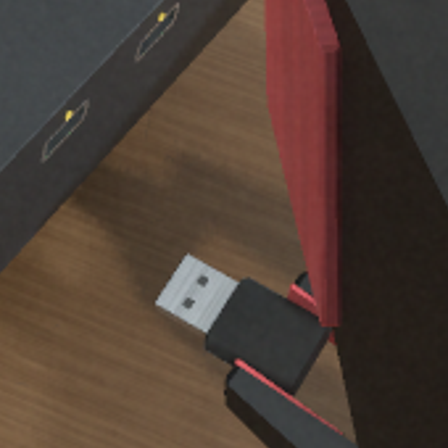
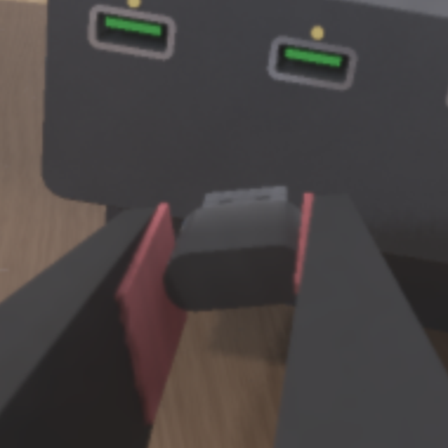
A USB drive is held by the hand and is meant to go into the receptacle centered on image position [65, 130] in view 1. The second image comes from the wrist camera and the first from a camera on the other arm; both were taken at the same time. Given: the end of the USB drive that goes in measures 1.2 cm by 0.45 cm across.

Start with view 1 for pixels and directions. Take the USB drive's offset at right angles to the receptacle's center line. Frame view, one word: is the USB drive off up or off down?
down
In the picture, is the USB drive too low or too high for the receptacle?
It's too low in the picture.
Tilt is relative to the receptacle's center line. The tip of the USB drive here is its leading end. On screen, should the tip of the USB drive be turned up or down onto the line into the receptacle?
up
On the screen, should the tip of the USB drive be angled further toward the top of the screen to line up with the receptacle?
Yes
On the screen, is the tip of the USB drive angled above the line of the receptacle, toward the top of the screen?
No
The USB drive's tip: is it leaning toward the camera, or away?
away
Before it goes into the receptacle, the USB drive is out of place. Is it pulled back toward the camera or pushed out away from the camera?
Pushed out
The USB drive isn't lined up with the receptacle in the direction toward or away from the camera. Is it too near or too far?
Too far
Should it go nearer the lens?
Yes
